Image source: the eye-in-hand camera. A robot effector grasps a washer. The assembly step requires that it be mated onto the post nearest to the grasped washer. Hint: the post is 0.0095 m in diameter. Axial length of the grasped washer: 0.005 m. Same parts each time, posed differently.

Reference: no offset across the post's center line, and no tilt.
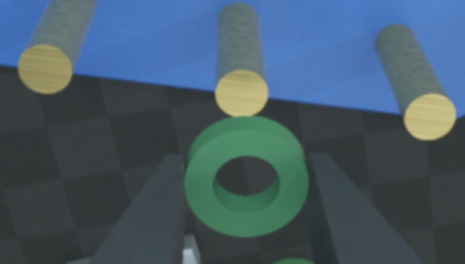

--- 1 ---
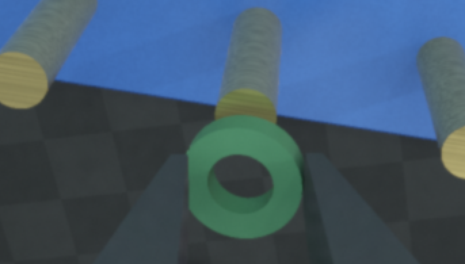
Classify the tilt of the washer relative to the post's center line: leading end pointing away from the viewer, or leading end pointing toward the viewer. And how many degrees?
2° away
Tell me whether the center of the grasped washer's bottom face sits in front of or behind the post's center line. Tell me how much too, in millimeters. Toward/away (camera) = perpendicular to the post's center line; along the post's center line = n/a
7.9 mm behind
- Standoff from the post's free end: 2.4 mm

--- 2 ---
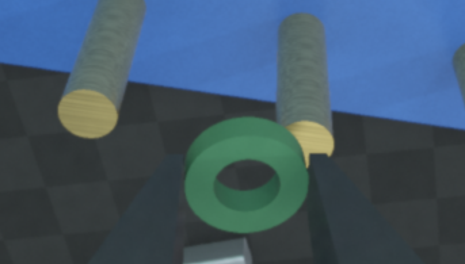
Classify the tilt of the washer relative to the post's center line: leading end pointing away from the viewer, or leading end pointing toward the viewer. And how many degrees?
0°
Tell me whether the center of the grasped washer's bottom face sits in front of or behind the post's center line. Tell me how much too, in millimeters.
2.1 mm in front
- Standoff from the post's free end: 8.3 mm

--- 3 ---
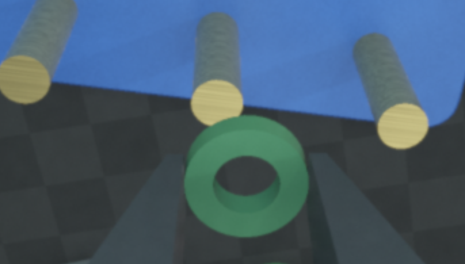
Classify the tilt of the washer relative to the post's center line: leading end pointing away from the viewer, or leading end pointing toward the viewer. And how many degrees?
0°
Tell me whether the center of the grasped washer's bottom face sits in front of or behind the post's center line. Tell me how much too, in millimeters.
2.8 mm in front
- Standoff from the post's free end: 28.9 mm
